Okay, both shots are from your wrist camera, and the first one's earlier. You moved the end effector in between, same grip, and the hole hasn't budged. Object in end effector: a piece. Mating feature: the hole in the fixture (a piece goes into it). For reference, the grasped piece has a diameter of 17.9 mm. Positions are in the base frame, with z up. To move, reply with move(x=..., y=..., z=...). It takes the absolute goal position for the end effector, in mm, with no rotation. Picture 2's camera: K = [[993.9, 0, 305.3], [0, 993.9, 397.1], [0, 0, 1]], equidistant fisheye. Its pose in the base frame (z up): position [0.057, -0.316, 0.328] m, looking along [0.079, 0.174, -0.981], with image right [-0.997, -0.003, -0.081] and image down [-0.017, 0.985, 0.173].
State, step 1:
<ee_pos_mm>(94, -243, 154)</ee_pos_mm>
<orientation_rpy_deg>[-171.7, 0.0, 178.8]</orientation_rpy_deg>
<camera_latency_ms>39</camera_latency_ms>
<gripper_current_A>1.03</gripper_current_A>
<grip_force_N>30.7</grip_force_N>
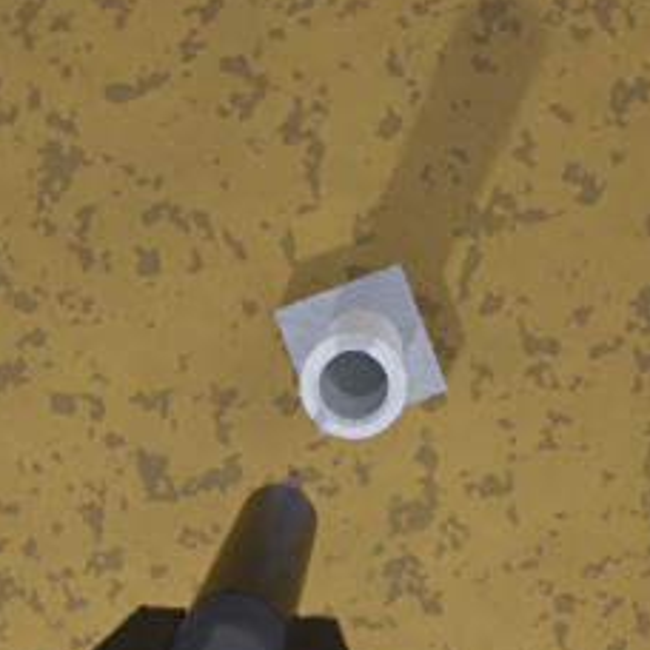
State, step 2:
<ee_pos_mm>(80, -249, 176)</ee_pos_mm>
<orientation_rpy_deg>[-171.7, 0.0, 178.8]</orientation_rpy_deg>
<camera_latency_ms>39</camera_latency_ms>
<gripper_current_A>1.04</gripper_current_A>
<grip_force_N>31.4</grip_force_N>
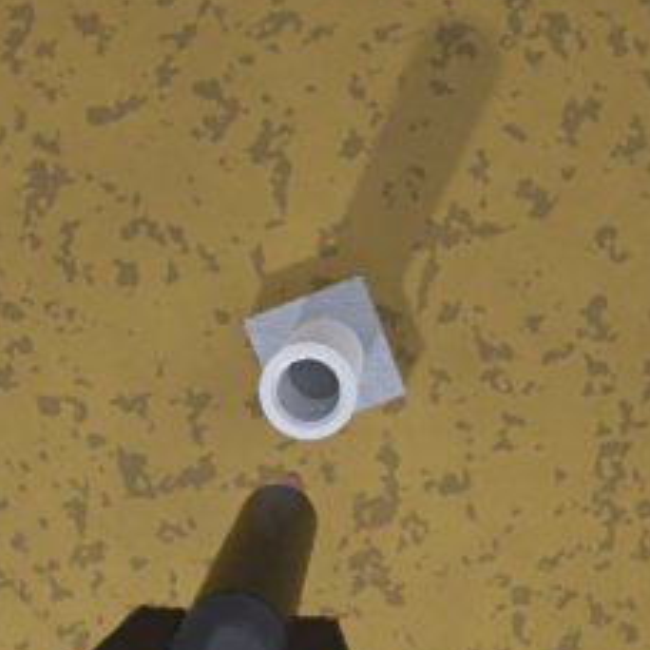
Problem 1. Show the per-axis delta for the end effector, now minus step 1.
(-14, -6, 22)
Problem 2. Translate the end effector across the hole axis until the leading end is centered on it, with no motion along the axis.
move(x=79, y=-267, z=176)
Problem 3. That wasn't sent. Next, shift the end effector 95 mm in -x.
move(x=-15, y=-249, z=176)
